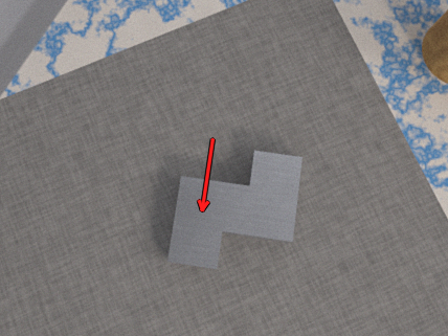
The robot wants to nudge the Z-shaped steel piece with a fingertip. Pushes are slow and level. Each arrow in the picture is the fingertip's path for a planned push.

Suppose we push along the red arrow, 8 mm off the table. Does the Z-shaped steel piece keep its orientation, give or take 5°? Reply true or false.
false

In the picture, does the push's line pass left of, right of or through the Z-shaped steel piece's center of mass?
Left of it

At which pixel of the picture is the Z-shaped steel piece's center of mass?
(235, 209)

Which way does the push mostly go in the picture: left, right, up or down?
down

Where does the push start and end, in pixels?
From (212, 139) to (202, 209)
